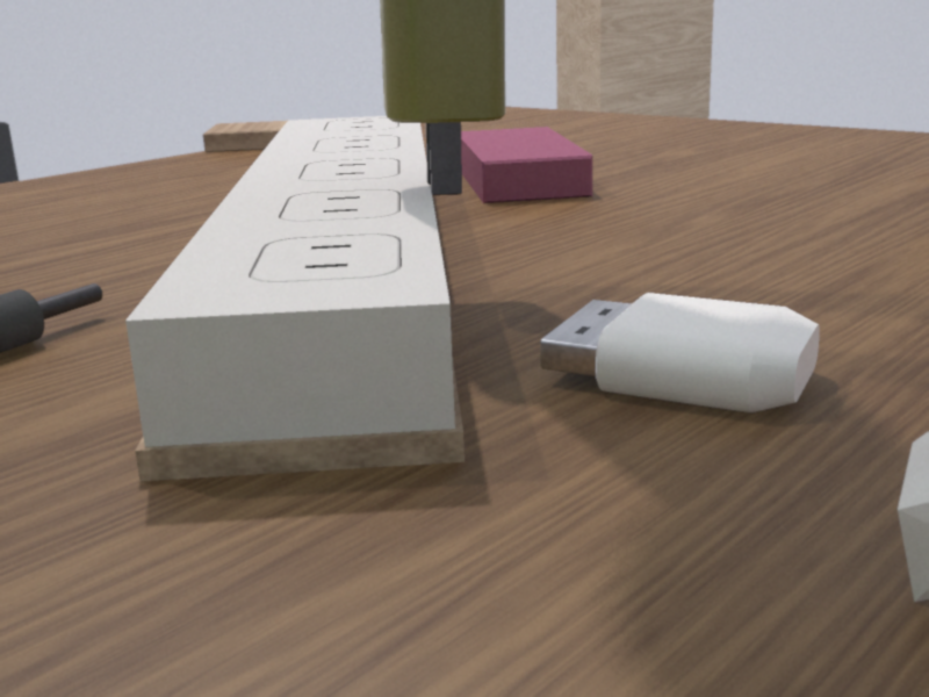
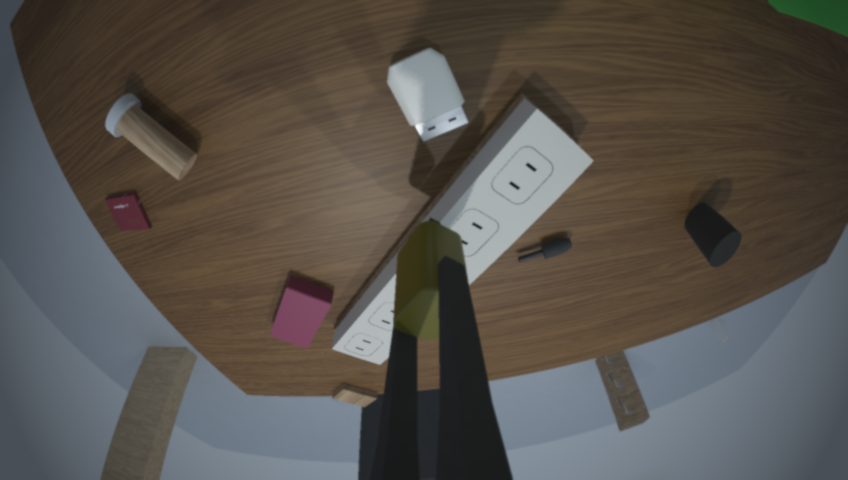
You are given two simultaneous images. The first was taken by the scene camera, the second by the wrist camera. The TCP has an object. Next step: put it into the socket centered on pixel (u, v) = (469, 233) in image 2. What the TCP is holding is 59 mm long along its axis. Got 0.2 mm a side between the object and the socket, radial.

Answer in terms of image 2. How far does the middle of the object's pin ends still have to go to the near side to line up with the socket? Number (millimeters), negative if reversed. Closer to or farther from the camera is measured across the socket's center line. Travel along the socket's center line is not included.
-7.9
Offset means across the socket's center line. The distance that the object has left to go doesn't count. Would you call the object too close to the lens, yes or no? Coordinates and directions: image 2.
Yes
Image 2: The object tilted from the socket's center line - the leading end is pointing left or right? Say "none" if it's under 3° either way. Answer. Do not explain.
none
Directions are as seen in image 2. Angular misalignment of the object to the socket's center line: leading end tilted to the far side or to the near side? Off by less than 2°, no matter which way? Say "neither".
neither
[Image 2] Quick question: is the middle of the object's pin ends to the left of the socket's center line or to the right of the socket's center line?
left
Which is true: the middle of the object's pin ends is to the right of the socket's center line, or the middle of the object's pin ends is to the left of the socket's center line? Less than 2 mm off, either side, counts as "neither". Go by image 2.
left
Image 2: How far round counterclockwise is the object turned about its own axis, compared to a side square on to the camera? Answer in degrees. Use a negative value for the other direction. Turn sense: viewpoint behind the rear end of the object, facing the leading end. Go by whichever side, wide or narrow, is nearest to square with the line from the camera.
-34
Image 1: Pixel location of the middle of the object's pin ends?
(444, 189)
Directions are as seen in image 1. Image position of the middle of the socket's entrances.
(342, 204)
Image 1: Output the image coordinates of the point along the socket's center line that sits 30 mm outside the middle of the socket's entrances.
(330, 49)
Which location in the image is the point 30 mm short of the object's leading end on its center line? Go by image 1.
(441, 41)
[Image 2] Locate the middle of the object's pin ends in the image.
(428, 229)
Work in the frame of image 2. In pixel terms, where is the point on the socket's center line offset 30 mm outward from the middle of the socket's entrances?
(478, 272)
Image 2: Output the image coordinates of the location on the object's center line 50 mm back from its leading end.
(431, 301)
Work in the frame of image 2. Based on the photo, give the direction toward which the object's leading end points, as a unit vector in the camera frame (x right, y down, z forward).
[-0.02, -0.63, 0.78]
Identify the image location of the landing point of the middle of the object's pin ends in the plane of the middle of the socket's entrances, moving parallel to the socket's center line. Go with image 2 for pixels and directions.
(428, 228)
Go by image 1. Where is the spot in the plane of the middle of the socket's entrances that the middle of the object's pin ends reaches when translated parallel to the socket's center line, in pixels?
(444, 190)
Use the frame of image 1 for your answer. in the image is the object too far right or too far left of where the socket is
too far right
